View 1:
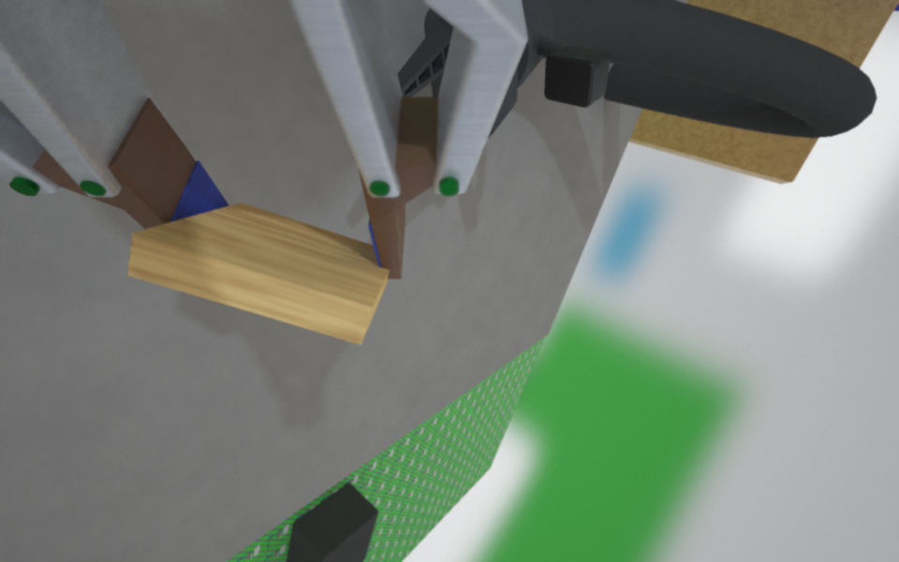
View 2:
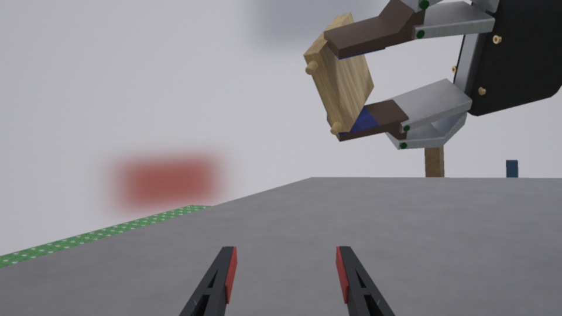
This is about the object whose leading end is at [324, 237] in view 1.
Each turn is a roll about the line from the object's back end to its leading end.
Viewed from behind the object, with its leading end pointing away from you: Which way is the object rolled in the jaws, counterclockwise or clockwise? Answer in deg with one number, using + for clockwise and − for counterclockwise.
18.9

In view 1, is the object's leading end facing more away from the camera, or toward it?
away

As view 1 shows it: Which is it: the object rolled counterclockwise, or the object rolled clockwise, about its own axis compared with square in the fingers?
clockwise
